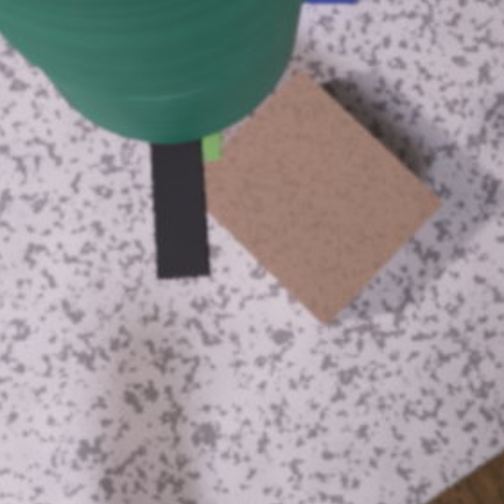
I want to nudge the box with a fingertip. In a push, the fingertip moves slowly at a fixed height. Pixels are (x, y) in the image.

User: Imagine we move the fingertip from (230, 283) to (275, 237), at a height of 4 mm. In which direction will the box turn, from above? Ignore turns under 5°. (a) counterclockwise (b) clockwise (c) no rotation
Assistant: c
